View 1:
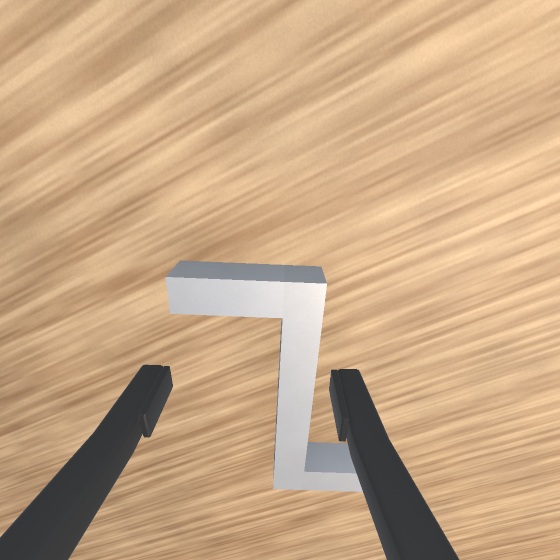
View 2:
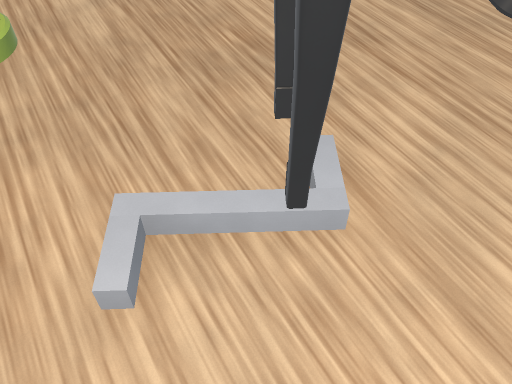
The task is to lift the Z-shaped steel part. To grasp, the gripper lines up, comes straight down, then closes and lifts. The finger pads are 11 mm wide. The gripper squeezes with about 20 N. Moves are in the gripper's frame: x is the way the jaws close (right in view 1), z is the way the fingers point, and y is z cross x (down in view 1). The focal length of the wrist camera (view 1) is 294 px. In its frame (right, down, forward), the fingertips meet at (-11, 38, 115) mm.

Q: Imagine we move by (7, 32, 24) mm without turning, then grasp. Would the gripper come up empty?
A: No
